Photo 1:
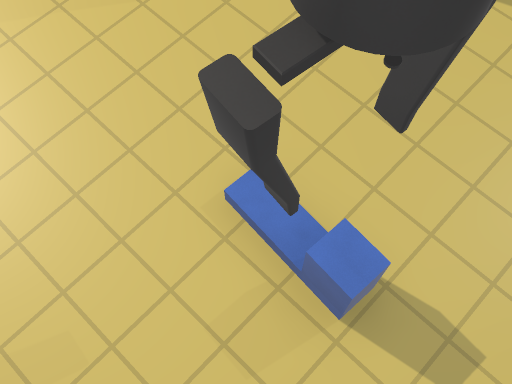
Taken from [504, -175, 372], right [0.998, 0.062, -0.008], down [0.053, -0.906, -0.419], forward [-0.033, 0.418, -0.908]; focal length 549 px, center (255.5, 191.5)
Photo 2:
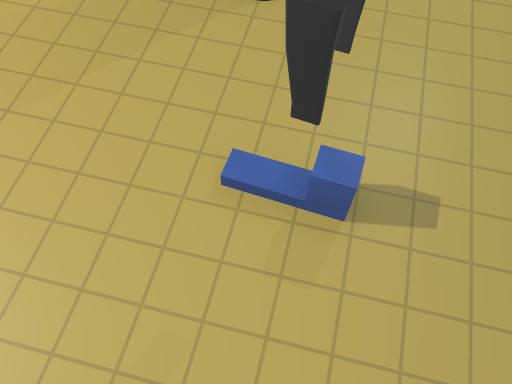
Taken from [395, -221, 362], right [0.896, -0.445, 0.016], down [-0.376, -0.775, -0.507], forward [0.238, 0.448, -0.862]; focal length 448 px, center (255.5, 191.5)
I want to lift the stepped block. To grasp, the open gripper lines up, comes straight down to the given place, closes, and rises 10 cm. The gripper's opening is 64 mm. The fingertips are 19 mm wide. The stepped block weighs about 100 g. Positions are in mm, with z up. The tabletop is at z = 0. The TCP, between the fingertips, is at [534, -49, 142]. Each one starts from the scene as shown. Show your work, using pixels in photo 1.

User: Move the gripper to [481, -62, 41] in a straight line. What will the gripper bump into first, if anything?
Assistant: Path of the gripper's tip: [337, 156] to [233, 247]
Height above the table: 142 mm to 41 mm
Nothing is in the way.
Answer: Nothing

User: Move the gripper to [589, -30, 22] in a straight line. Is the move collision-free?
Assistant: Path of the gripper's tip: [337, 156] to [396, 219]
Height above the table: 142 mm to 22 mm
After 94 mm, a finger hits the stepped block at [348, 251].
Answer: No

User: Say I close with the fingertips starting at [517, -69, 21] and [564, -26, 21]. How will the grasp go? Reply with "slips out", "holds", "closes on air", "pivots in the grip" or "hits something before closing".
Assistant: Open fingertips: [288, 269] and [359, 212]
Their height above the table: 21 mm
Way in: clear.
The fingers overlap it by 37 mm from their tips.
Width at the pads: 32 mm
Once gripped, the pads press on it head-on.
Weight: about 100 g
Center of mass: [317, 250], 3 mm horizontally from the middle of where it's gripped
The pads can hold that.
Answer: holds

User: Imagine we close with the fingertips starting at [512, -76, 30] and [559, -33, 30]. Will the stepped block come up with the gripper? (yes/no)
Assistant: Open fingertips: [281, 276] and [354, 217]
Their height above the table: 30 mm
Way in: clear.
The fingers overlap it by 28 mm from their tips.
Width at the pads: 32 mm
Once gripped, the pads press on it head-on.
Weight: about 100 g
Center of mass: [317, 250], 4 mm horizontally from the middle of where it's gripped
The pads can hold that.
Answer: yes

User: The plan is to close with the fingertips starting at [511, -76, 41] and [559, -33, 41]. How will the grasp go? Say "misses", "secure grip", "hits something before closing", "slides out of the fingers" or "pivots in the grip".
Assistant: Open fingertips: [281, 270] and [357, 211]
Their height above the table: 41 mm
Way in: clear.
The fingers overlap it by 17 mm from their tips.
Width at the pads: 32 mm
Once gripped, the pads press on it head-on.
Weight: about 100 g
Center of mass: [317, 250], 4 mm horizontally from the middle of where it's gripped
The pads can hold that.
Answer: secure grip

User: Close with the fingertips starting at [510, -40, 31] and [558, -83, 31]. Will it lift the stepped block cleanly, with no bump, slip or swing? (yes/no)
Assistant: Open fingertips: [280, 223] and [354, 289]
Their height above the table: 31 mm
Way in: a finger hits the stepped block at [351, 290].
Answer: no
